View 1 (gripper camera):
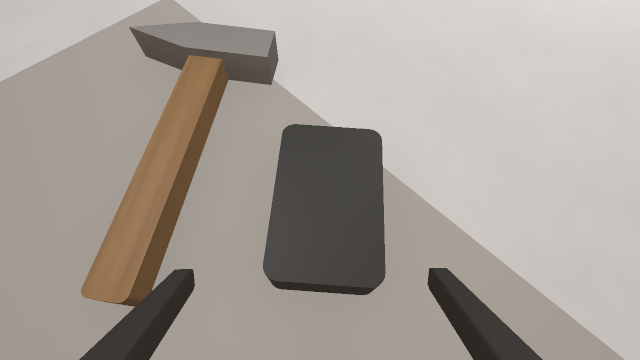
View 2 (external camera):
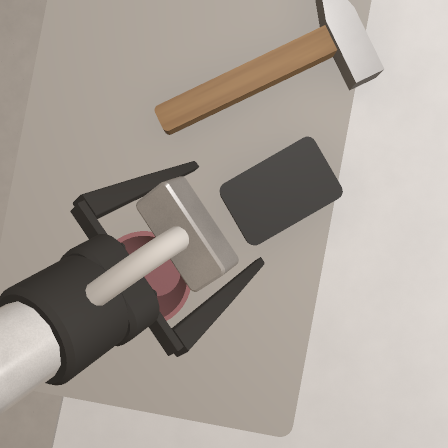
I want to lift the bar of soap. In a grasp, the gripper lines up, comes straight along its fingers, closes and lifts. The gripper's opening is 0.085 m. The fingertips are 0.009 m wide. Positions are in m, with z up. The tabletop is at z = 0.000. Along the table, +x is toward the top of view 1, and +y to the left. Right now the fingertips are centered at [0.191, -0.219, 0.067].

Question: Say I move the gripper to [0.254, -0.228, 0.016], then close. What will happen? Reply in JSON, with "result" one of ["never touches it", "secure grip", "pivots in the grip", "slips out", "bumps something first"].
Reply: {"result": "secure grip"}

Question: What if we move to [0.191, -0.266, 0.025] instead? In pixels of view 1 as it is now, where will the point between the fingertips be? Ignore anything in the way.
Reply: [408, 293]

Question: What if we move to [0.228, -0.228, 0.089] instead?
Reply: [338, 158]

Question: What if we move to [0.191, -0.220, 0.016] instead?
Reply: [313, 295]

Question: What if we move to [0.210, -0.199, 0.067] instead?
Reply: [260, 225]
